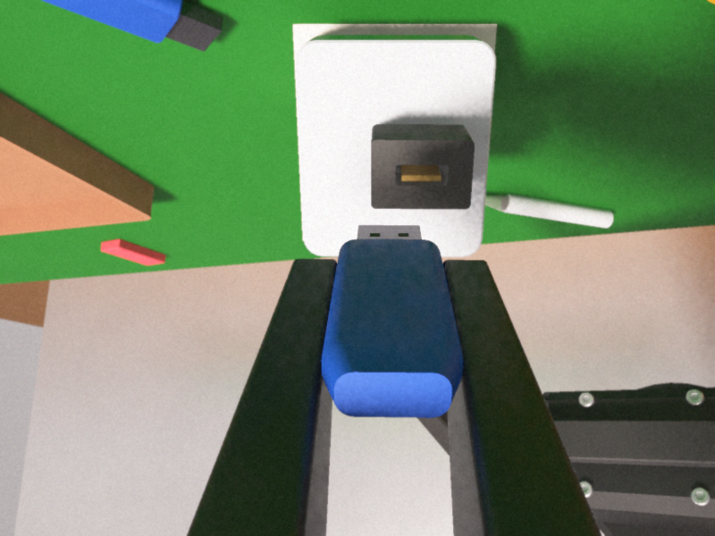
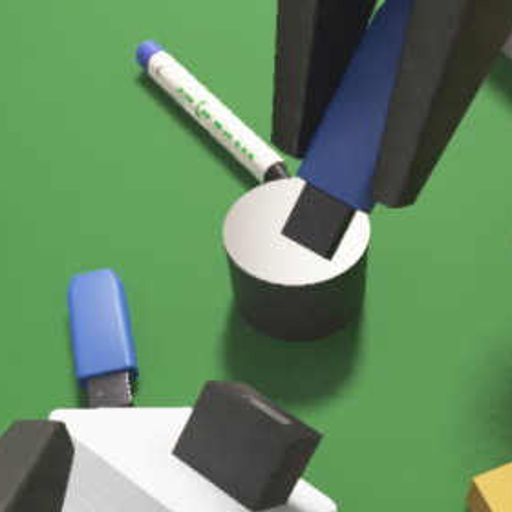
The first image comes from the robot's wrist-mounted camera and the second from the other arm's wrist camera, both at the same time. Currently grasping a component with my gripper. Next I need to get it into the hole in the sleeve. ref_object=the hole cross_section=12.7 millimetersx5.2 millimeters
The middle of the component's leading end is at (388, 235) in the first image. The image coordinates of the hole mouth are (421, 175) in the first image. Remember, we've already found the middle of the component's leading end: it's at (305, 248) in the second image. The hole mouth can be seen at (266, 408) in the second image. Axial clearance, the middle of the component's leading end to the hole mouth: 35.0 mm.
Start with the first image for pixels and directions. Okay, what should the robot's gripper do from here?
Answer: Shift the component 8.5 mm to the right and 1.1 mm toward the viewer. Then push it straight in.
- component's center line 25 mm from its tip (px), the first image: (390, 291)
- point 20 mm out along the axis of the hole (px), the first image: (426, 201)
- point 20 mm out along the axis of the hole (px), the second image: (307, 329)
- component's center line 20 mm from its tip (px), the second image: (350, 160)
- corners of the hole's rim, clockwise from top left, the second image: (238, 394), (250, 394), (293, 423), (283, 423)
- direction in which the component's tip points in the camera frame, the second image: [-0.47, 0.85, 0.24]
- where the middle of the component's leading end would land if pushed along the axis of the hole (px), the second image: (233, 390)
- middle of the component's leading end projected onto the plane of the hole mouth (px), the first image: (387, 184)
